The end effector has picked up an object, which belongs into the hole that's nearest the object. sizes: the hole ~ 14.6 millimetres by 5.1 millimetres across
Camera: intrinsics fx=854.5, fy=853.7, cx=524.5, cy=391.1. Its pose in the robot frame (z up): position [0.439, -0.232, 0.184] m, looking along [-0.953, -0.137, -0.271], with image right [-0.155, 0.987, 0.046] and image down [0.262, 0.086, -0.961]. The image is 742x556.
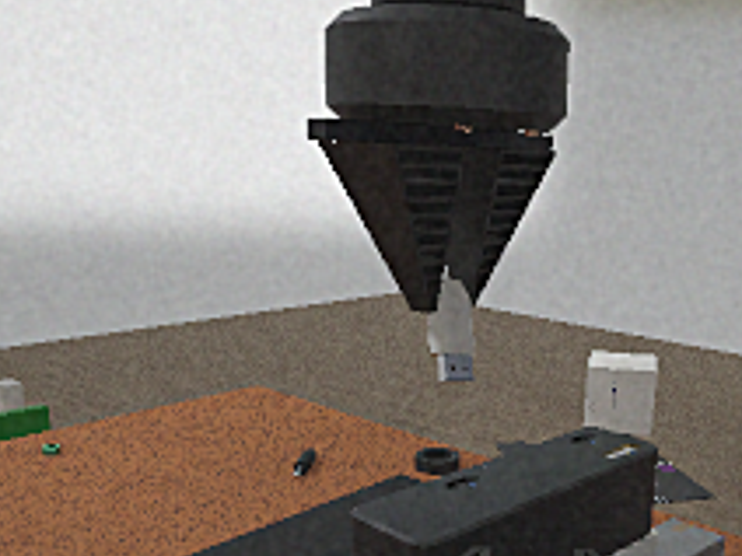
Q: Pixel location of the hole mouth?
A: (461, 482)

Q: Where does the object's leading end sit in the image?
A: (455, 381)

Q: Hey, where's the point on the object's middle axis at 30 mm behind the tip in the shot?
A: (447, 294)

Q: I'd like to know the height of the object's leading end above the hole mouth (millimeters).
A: 38 mm

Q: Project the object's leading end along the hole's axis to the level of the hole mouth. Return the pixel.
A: (452, 487)

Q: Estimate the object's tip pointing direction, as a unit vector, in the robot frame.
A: [0.31, 0.19, -0.93]

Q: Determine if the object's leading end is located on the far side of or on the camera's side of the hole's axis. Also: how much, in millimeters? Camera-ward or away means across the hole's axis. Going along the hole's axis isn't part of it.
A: Unclear from this view: probably between 12 mm to the camera's side and 2 mm to the far side. I'd look again from closer, or from another side.

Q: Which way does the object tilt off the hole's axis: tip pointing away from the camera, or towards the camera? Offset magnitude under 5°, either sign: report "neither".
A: towards

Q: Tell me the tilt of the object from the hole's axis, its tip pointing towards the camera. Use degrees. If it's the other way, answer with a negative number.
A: 20

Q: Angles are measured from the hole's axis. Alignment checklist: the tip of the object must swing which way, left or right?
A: left

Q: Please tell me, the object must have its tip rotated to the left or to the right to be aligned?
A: To the left.

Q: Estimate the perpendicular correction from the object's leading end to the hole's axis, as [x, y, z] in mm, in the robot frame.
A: [-5.5, 1.9, 0.0]

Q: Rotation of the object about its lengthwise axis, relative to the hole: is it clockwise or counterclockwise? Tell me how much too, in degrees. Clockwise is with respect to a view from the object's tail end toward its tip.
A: Can't tell exactly from this view: probably between 23° clockwise and 17° counterclockwise. I'd look again from closer, or from another side.

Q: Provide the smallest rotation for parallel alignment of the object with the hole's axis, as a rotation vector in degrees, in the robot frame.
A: [-11, 18, 0]
